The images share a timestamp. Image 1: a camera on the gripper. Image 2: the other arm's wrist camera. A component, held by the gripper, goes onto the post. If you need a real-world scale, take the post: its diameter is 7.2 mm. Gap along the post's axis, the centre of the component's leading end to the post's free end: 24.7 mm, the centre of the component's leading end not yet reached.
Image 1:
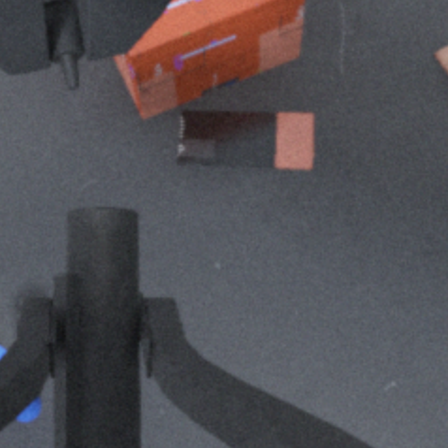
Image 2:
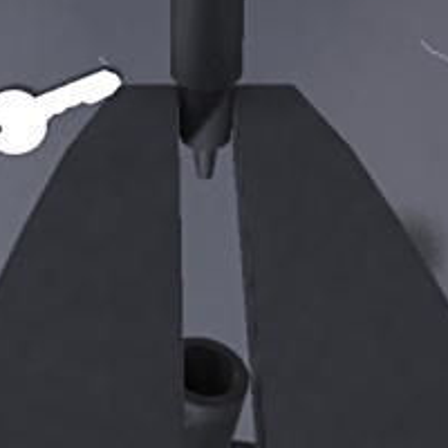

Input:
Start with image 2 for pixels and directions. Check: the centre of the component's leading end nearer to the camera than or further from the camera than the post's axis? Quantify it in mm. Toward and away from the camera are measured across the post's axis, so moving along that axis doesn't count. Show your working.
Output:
Image 2: leading end at (204, 370), post at (204, 174)
Image 1: leading end at (102, 212), post at (74, 88)
Let g be the gap along the axis, d the offset away from image 2's camera, and s the offset to the right in image 2
s ≈ 0.3 mm
In image 2 it looks 24.9 mm out along the axis: 0.8 g - 0.6 d = 24.9
In image 1 it looks 21.2 mm out along the axis: 0.96 g + 0.29 d + 0.01 s = 21.2
Solving: g = 24.7 mm, d = -8.6 mm
=> 8.6 mm nearer

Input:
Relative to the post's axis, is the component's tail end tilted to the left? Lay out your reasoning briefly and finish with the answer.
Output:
Leading end at (204, 370)
10 mm back along its center line: (188, 424)
If it were straight, that would be at (203, 427)
The difference has a component of 14.5 px to the left
At about 7.53 px/mm, that's 14.5 / 7.53 = 1.9 mm
Its tail end leans asin(1.9 / 10) = 11° that way, so its leading end points to the right
=> yes
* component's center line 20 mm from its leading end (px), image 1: (102, 332)
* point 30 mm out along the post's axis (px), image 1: (106, 248)
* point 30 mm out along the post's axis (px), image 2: (201, 352)
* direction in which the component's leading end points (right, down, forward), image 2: [0.19, -0.87, -0.45]
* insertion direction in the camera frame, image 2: [0.00, -0.90, -0.44]
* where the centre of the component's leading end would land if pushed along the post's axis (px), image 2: (206, 218)
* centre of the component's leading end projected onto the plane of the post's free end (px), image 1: (74, 73)

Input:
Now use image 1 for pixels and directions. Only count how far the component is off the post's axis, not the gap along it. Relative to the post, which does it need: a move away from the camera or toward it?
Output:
away

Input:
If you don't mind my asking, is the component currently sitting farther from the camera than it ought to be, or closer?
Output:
closer
